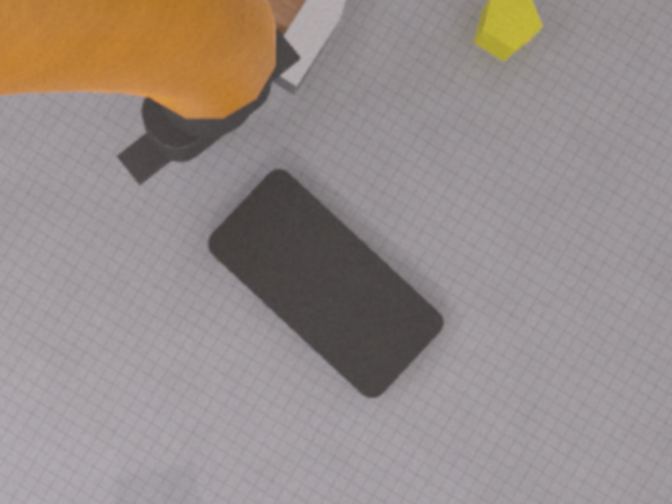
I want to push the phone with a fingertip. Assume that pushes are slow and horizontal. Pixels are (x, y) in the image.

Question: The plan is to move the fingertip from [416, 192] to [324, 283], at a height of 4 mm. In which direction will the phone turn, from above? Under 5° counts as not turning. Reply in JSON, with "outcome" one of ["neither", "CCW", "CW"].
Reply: {"outcome": "neither"}
